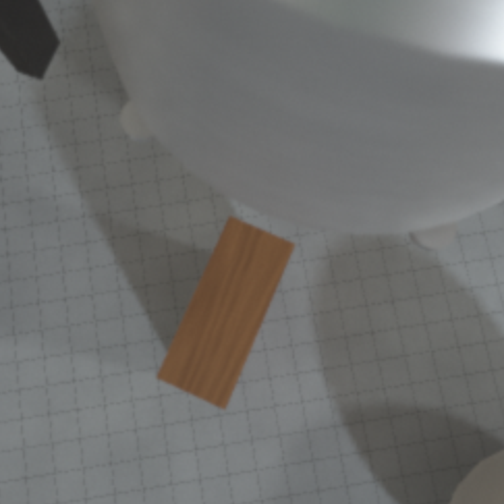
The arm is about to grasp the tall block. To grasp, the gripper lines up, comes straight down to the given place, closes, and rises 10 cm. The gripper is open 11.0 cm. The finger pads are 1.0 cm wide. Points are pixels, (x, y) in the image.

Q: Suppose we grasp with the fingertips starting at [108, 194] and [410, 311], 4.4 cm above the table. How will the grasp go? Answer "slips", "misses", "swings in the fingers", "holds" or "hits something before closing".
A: holds
